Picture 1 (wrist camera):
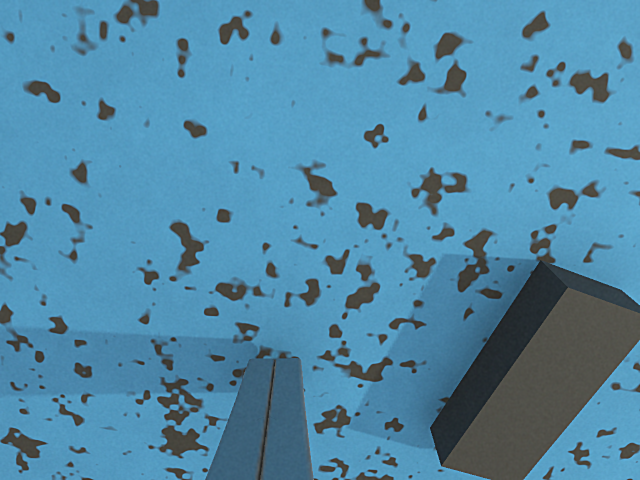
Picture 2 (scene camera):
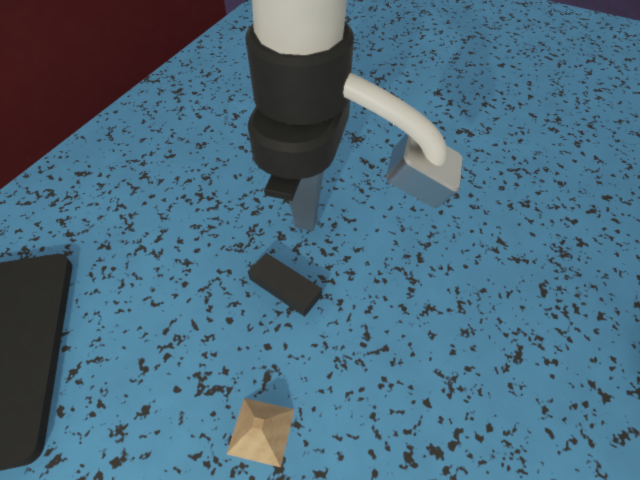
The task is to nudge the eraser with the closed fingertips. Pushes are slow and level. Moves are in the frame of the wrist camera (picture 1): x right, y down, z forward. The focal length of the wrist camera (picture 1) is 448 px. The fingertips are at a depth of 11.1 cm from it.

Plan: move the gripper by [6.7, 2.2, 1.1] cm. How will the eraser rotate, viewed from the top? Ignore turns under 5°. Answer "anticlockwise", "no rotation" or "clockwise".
anticlockwise

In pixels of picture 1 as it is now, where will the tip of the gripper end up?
[525, 449]

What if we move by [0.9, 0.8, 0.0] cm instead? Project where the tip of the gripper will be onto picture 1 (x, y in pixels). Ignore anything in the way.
[311, 414]
